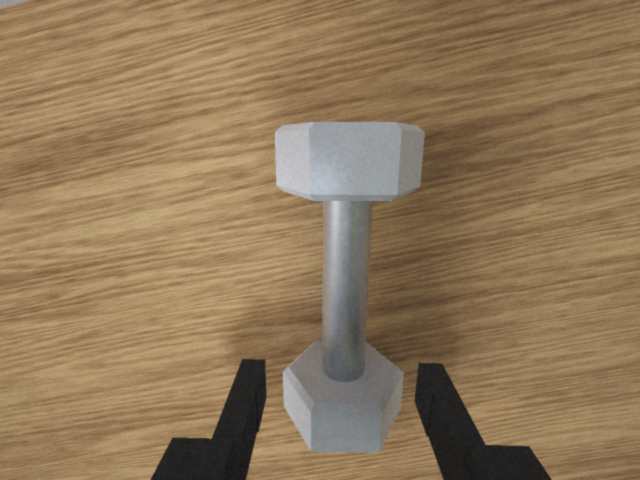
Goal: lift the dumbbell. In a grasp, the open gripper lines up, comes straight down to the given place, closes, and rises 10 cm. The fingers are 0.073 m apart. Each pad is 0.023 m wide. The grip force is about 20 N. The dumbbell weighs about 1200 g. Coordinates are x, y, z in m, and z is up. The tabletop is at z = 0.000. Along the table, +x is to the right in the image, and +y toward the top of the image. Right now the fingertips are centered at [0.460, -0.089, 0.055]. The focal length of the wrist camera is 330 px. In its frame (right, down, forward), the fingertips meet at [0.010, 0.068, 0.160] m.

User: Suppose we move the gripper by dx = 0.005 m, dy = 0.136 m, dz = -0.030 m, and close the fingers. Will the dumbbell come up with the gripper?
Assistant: No

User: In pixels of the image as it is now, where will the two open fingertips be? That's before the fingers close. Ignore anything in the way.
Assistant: [273, 84] and [433, 86]

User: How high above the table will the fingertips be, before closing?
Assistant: 0.026 m

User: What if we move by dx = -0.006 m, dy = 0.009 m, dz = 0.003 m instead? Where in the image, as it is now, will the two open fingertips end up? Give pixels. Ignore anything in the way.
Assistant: [251, 366] and [406, 370]

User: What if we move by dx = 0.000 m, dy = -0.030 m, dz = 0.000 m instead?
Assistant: [268, 428] and [411, 431]

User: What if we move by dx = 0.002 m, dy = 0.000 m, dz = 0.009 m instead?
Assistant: [266, 391] and [425, 395]

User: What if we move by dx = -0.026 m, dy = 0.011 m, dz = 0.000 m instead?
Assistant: [210, 358] and [363, 362]
